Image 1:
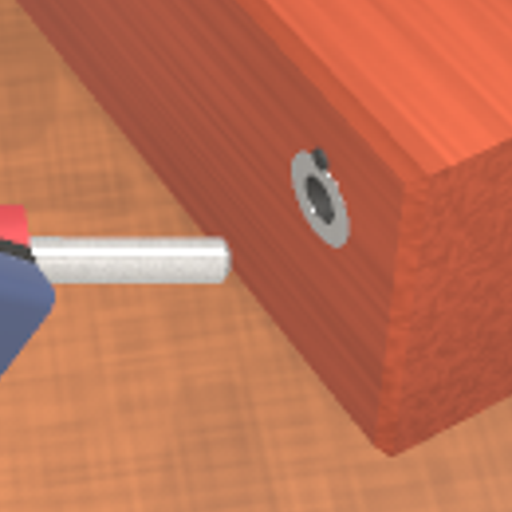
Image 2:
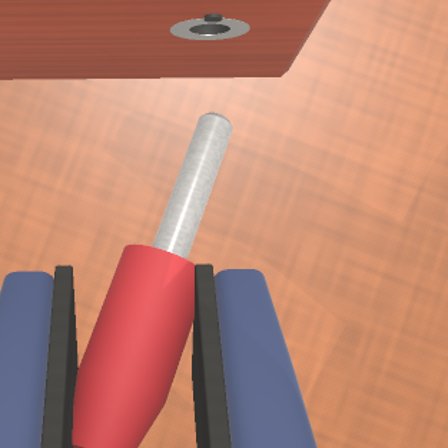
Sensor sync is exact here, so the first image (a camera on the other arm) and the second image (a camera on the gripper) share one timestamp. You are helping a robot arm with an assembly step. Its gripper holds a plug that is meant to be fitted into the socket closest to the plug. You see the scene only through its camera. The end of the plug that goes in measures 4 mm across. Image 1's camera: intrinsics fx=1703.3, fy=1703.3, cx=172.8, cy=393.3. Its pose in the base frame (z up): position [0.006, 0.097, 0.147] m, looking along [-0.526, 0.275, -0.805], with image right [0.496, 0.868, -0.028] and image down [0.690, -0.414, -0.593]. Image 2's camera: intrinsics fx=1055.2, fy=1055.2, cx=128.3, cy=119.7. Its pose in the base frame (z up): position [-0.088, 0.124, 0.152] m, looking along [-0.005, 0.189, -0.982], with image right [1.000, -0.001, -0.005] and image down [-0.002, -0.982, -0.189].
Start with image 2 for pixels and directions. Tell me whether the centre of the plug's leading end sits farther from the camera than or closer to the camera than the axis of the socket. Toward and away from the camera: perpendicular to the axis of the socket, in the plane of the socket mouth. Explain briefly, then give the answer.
Image 2: tip at (217, 118), socket at (209, 29)
Image 1: tip at (226, 260), socket at (319, 199)
Let g be the gap along the axis, d the offset away from image 2's camera, and s the offset to the right in image 2
s ≈ 0.6 mm
In image 2 it looks 10.1 mm out along the axis: 0.96 g + 0.27 d = 10.1
In image 1 it looks 1.4 mm across the axis (down is positive): 0.66 d + 0.75 s = 1.4
Solving: g = 10.1 mm, d = 1.4 mm
Answer: Farther
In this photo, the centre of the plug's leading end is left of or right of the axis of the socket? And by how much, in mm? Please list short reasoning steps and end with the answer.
Tip at (217, 118), socket at (209, 29)
Gap along the axis ≈ 10.1 mm
Pushed straight in, it lands at (215, 32)
Its miss has a component of 5.6 px right
Scale that way ≈ 8.78 px/mm
Offset = 5.6 / 8.78 = 0.6 mm
Answer: Right, 0.6 mm
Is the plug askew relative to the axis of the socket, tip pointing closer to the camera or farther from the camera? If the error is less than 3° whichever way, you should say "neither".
Farther
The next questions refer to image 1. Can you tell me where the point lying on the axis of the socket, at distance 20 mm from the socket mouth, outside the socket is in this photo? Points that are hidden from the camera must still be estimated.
(122, 290)
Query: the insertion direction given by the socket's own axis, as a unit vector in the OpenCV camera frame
[0.86, -0.42, 0.28]
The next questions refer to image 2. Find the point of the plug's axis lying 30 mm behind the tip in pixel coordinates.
(127, 370)
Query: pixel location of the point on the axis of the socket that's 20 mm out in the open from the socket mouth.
(214, 204)
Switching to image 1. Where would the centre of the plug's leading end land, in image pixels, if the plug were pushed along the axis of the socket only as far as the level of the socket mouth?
(323, 215)
